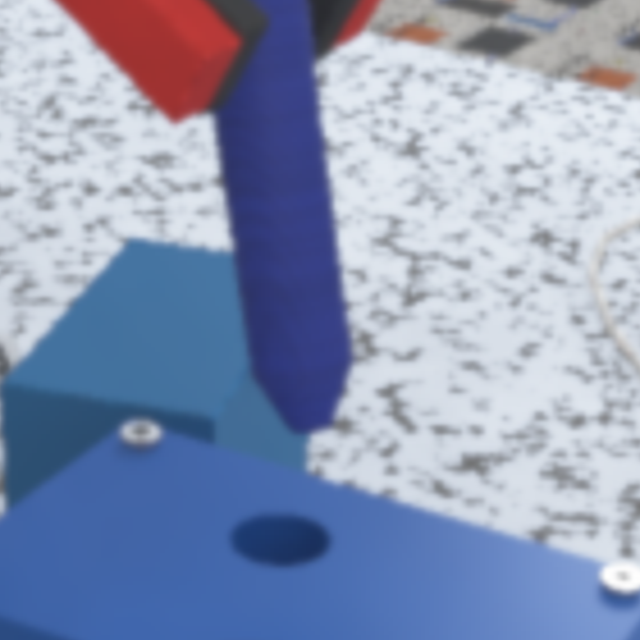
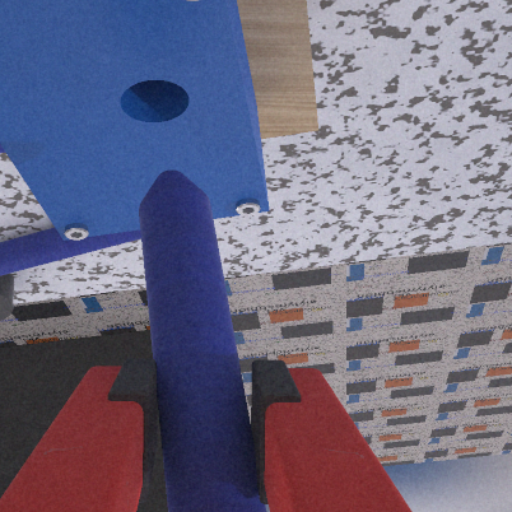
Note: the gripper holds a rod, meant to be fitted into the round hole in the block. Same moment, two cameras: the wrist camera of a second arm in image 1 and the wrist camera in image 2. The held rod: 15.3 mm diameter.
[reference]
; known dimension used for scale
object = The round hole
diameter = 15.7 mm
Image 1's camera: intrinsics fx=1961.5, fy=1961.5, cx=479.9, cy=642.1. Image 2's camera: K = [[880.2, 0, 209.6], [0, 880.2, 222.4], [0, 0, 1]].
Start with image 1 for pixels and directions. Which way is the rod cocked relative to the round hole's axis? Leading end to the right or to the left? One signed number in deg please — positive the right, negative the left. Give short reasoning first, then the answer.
Leading end at (311, 428)
50 mm back along its center line: (262, 83)
If it were straight, that would be at (324, 99)
The difference has a component of 62.9 px to the left
At about 7.36 px/mm, that's 62.9 / 7.36 = 8.5 mm
Its tail end leans asin(8.5 / 50) = 10° that way, so its leading end points to the right
=> 10
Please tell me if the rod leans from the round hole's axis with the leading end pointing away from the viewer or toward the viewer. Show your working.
If it were straight, the rod would be seen about 62° from end-on
It's seen about 74° from end-on
Its tail end leans 74 - 62 = 12° away from the viewer, so its leading end points toward the viewer
=> Toward
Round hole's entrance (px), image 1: (280, 539)
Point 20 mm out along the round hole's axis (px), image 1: (284, 424)
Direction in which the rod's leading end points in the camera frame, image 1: [0.10, 0.91, 0.39]
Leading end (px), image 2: (170, 180)
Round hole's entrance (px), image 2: (154, 101)
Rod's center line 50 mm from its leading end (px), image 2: (197, 367)
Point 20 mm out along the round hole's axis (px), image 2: (158, 175)
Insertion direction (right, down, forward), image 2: [-0.07, -0.87, 0.50]
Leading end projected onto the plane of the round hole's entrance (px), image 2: (166, 109)
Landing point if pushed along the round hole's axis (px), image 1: (306, 539)
